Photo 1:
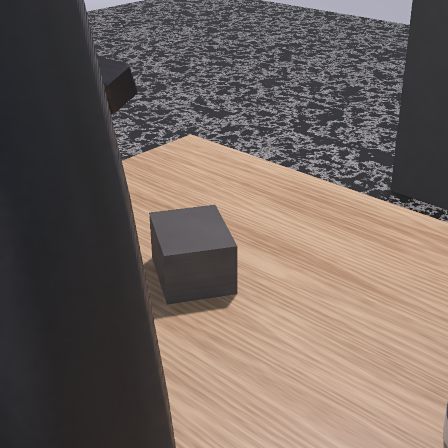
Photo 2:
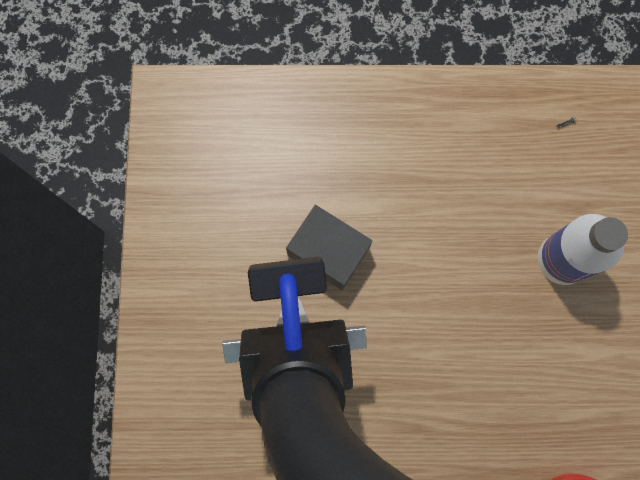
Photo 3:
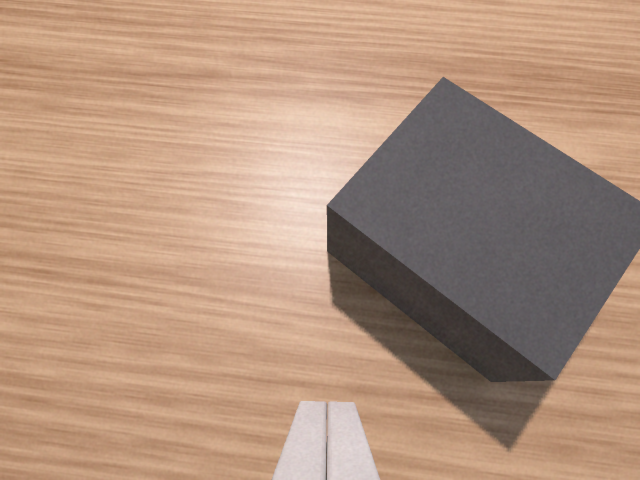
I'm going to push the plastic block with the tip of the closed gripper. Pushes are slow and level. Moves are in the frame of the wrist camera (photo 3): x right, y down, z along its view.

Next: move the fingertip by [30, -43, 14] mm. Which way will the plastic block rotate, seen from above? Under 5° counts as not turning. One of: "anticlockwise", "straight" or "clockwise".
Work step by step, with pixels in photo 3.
The push goes from [327, 417] to [426, 257].
In photo 3, it goes mostly up.
The center of mass is at [468, 235].
The push's line passes left of the center of mass.
Pushing up, left of the center of mass, turns it clockwise.
Answer: clockwise

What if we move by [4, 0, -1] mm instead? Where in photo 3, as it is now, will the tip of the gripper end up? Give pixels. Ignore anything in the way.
[342, 419]
